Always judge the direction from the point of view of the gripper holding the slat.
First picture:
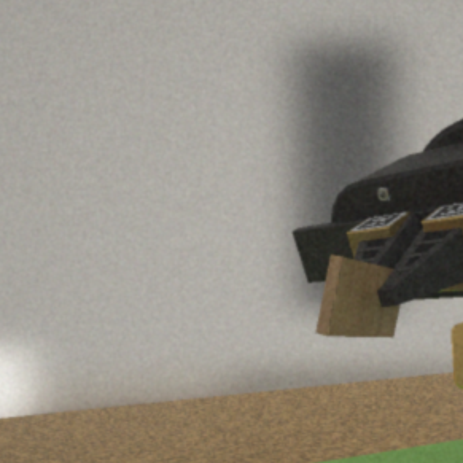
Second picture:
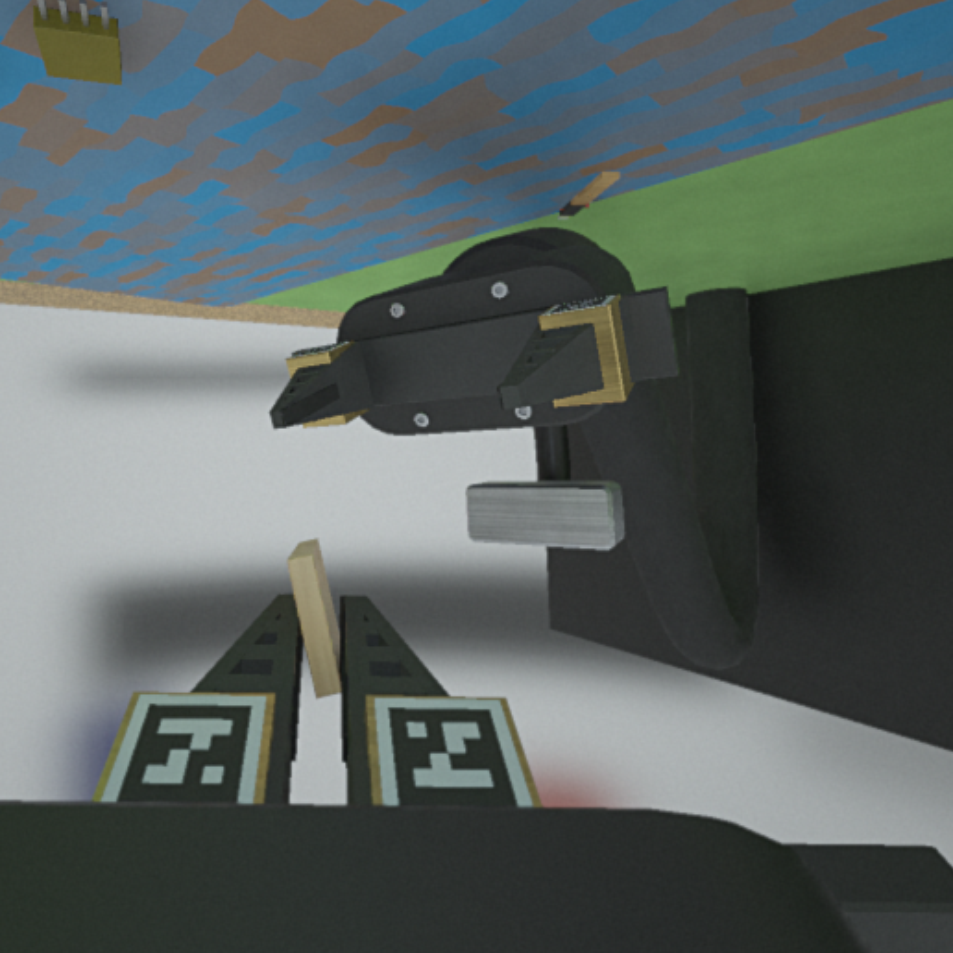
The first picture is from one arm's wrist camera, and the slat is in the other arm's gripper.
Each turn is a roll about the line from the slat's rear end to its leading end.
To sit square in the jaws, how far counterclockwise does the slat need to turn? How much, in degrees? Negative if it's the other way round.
-14
